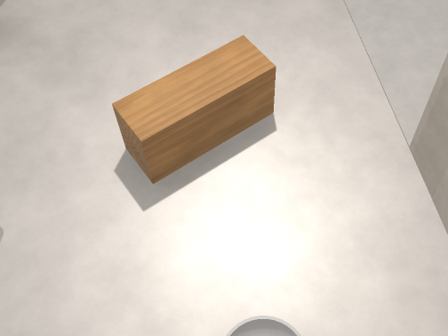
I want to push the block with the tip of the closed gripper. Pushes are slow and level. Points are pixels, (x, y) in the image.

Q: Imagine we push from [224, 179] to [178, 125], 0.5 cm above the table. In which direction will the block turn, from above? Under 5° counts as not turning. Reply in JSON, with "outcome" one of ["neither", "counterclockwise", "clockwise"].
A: {"outcome": "clockwise"}
